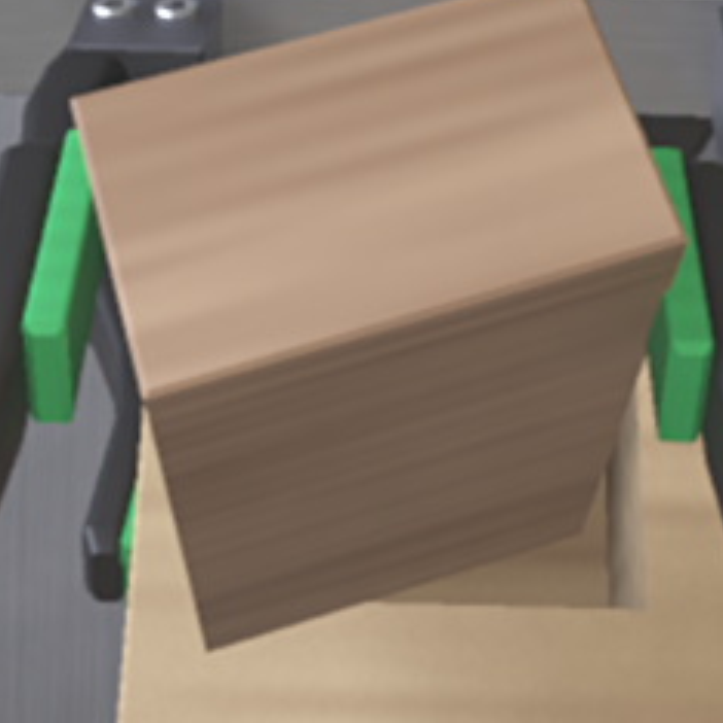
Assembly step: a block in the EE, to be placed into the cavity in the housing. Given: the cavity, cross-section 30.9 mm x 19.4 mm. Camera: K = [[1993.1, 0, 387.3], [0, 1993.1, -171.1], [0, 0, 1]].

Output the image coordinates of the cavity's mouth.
(448, 477)
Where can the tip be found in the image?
(363, 481)
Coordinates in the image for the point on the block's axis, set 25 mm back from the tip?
(367, 366)
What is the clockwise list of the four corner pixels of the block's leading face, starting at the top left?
(151, 428), (506, 324), (581, 535), (206, 654)
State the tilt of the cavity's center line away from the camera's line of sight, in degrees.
11
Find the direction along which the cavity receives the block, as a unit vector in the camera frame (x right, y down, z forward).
[0.01, 0.49, 0.87]
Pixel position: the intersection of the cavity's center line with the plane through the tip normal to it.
(450, 445)
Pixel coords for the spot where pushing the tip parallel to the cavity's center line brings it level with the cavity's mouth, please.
(367, 511)
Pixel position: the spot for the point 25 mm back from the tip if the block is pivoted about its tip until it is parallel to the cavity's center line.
(354, 402)
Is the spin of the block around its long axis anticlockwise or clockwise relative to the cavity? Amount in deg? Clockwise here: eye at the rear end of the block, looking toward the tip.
19 degrees anticlockwise
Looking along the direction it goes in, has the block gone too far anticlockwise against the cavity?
Yes
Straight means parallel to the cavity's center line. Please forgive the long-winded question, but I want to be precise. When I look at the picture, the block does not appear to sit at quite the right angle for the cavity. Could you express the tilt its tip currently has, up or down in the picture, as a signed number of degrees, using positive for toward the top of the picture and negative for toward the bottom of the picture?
-5°
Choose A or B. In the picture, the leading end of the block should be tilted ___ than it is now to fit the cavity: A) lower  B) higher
B
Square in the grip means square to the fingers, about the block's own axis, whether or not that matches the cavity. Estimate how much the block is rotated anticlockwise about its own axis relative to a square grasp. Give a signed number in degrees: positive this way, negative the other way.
19
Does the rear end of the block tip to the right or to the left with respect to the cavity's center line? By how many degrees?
2 degrees right
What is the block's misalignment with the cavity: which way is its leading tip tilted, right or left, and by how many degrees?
Left, 2 degrees
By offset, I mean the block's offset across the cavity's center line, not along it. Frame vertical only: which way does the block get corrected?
Toward the top
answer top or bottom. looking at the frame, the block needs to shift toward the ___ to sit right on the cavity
top
